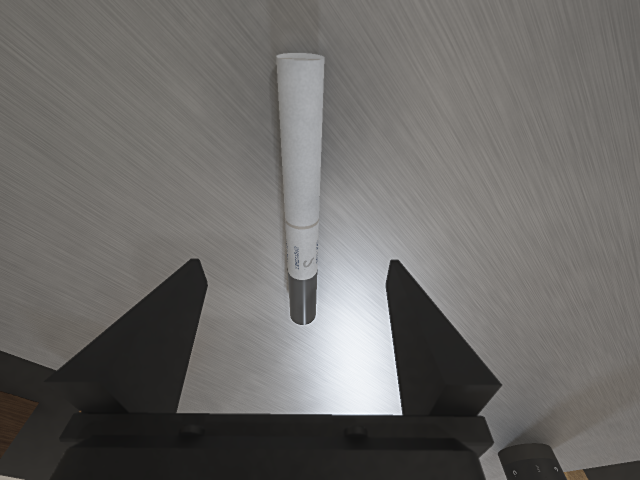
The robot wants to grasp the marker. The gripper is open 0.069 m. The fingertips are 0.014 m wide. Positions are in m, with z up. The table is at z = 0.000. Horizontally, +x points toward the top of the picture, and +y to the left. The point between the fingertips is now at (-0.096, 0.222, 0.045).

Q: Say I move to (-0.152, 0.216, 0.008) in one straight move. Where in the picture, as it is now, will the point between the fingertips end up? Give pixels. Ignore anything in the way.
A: (316, 294)

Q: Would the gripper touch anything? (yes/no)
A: no

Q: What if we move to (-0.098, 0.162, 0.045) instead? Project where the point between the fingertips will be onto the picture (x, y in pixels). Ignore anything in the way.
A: (455, 276)

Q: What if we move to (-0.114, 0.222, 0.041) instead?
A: (298, 294)

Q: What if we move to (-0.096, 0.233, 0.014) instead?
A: (277, 221)

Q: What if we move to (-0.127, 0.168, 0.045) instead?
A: (424, 321)
